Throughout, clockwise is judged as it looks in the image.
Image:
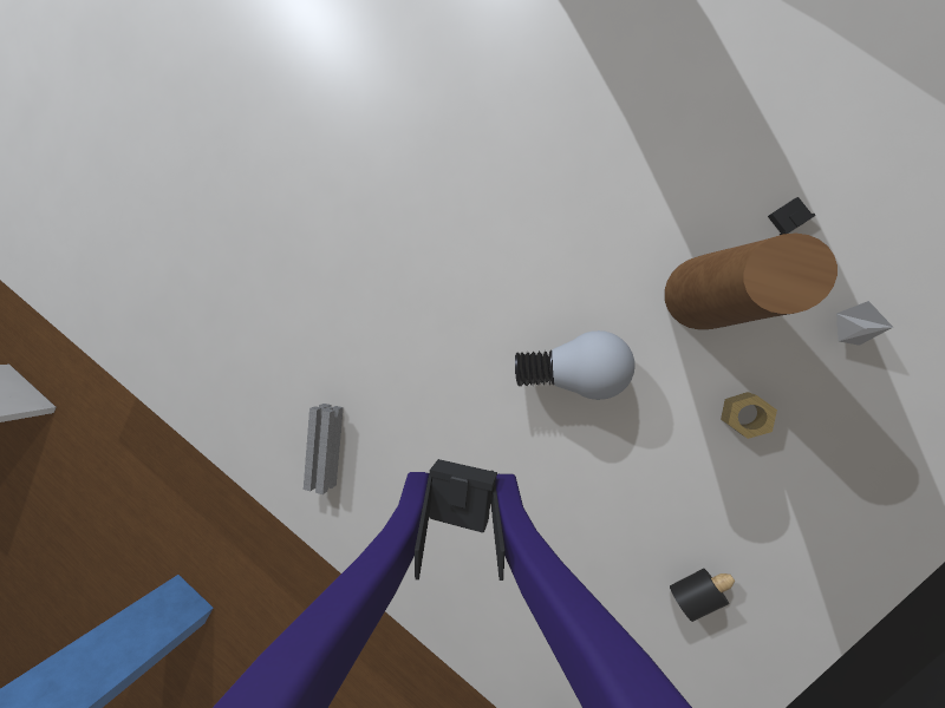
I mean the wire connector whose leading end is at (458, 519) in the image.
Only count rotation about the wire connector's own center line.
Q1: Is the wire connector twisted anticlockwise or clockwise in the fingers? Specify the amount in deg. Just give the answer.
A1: 16° clockwise

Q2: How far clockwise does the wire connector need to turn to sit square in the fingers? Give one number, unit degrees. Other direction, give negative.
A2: -16
